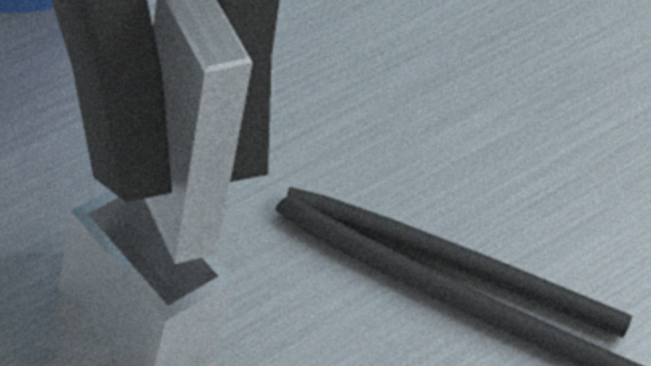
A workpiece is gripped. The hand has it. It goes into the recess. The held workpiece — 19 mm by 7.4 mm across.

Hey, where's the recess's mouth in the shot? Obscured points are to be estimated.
(152, 244)

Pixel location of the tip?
(174, 217)

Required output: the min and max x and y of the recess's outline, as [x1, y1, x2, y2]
[87, 186, 219, 306]

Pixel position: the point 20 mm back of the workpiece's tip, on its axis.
(186, 139)

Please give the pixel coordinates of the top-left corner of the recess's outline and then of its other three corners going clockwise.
(87, 213), (137, 186), (219, 276), (167, 306)

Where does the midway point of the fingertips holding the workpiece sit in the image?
(179, 175)

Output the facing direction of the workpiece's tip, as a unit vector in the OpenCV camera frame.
[-0.01, 0.70, 0.72]

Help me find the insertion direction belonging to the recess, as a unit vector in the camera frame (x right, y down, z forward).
[-0.06, 0.67, 0.74]

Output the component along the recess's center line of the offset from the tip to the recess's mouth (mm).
12.3

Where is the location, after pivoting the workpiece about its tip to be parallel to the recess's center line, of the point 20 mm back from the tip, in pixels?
(192, 142)

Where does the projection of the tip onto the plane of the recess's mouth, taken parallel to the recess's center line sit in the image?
(164, 259)

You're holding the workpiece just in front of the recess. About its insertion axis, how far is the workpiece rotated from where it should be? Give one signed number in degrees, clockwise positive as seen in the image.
+18°

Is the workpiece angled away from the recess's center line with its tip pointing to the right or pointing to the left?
Right

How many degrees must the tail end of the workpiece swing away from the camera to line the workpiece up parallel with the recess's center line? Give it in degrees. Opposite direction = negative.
-1

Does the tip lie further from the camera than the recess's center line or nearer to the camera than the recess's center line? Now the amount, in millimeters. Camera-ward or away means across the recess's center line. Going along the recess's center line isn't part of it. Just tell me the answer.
2.5 mm nearer

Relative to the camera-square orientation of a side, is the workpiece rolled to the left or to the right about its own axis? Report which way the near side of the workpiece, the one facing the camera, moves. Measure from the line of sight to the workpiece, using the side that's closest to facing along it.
Right
